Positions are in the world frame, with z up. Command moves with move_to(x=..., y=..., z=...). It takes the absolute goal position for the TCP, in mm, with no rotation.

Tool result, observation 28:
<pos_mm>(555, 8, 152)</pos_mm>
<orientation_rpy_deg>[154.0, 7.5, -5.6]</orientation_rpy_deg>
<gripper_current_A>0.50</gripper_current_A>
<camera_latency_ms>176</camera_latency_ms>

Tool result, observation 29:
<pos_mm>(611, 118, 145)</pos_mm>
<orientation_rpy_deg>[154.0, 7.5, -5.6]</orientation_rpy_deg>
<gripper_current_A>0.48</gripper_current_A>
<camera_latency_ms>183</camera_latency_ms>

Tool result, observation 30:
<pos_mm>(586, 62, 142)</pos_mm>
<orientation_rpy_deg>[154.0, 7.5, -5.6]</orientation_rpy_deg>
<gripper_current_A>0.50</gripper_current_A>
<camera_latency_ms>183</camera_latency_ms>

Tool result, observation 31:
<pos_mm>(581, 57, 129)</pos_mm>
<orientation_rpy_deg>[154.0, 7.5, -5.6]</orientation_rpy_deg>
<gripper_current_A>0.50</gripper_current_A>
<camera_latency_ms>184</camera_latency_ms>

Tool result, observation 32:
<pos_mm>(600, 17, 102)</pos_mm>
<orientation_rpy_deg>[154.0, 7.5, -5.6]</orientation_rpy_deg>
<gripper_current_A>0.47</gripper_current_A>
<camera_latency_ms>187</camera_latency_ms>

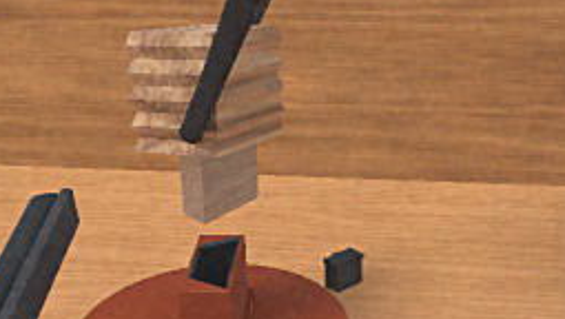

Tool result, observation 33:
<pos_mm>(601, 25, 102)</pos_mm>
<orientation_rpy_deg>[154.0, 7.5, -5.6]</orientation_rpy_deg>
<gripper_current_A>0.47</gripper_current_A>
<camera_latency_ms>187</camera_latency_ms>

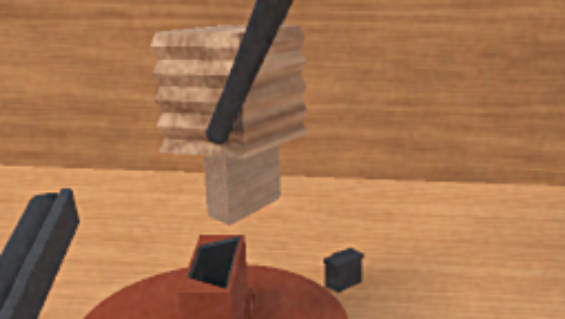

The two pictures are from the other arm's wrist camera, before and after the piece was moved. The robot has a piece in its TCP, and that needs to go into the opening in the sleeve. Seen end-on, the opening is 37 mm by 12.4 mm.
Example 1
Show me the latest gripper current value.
0.47 A

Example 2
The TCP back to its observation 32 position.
move_to(x=600, y=17, z=102)

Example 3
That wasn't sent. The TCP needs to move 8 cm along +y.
move_to(x=601, y=105, z=102)
